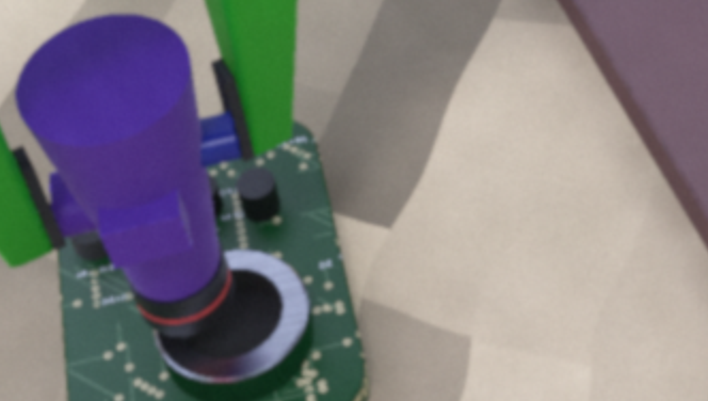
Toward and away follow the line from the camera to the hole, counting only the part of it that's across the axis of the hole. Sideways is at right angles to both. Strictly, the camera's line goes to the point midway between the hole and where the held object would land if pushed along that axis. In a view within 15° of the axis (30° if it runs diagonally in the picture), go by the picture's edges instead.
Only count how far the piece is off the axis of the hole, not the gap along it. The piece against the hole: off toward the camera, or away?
away

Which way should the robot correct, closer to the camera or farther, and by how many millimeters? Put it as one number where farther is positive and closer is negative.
-3.3 mm

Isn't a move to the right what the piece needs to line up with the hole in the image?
Yes

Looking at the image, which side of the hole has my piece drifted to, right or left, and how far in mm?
Left, 5.3 mm
